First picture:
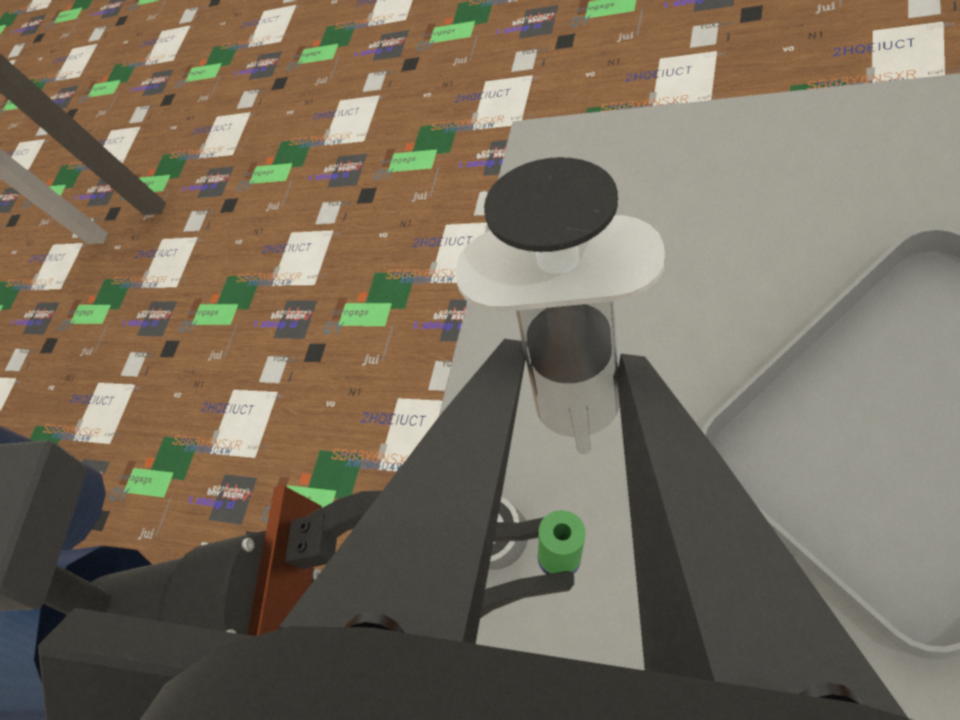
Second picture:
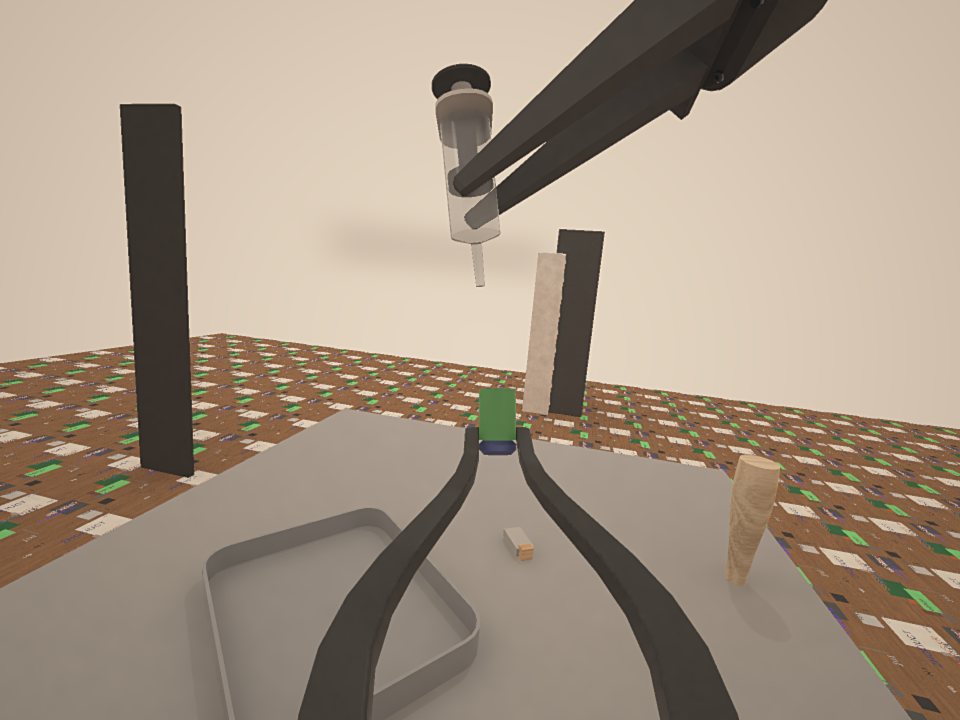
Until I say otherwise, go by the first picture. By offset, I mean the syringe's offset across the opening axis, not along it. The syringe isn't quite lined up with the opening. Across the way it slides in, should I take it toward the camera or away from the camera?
toward
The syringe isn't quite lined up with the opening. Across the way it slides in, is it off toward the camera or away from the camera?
away
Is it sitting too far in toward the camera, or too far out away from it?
Too far out away from it
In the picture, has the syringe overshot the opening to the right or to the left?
It has overshot to the right.
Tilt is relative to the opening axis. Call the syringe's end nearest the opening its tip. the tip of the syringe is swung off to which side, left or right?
right
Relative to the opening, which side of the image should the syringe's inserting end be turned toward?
Left
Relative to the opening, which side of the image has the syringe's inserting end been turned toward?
Right
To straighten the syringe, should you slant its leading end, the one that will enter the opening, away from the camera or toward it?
away
